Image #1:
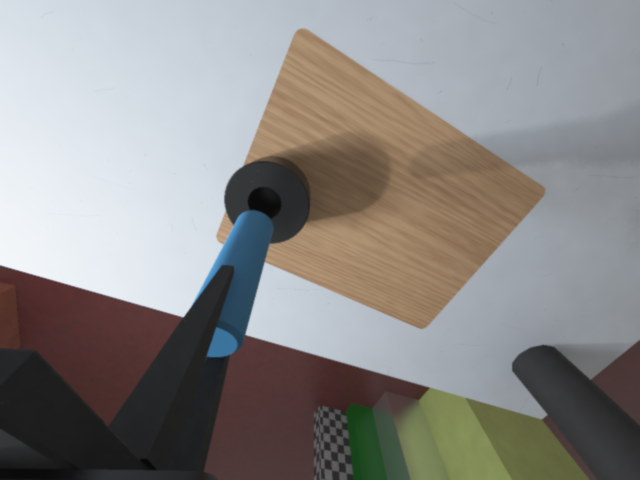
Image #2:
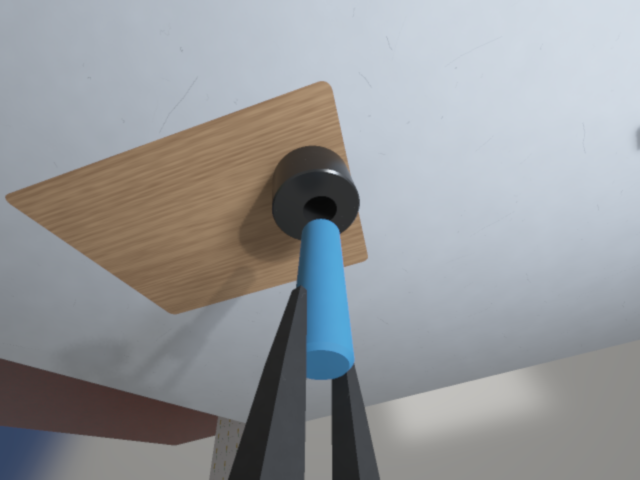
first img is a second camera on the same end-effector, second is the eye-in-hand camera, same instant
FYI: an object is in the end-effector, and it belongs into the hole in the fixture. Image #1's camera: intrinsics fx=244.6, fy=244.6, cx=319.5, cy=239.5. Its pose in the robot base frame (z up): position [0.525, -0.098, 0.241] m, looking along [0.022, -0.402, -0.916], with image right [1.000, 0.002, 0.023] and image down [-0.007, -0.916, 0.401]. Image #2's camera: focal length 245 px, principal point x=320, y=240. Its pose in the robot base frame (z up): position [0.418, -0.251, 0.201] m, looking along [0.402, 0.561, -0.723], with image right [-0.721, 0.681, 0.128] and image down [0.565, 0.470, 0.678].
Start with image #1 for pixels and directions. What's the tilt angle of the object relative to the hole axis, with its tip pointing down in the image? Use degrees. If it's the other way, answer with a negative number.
-11
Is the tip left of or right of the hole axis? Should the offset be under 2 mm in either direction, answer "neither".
neither
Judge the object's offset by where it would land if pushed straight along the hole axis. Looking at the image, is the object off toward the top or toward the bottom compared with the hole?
It's off toward the bottom of the image.
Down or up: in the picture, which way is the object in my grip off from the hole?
down
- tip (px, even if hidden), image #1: x=255, y=225
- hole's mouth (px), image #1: x=264, y=203
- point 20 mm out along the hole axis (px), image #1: x=259, y=210
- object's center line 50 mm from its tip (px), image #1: x=236, y=273
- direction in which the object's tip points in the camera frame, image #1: [-0.01, -0.57, 0.82]
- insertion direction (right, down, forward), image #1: [-0.02, -0.40, 0.92]
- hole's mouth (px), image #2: x=320, y=210
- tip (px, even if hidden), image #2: x=320, y=234
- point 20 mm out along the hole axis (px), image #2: x=323, y=226
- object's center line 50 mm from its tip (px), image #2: x=320, y=287
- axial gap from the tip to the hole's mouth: 33.9 mm
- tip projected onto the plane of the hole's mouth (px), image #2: x=315, y=205
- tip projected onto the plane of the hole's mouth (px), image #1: x=264, y=211
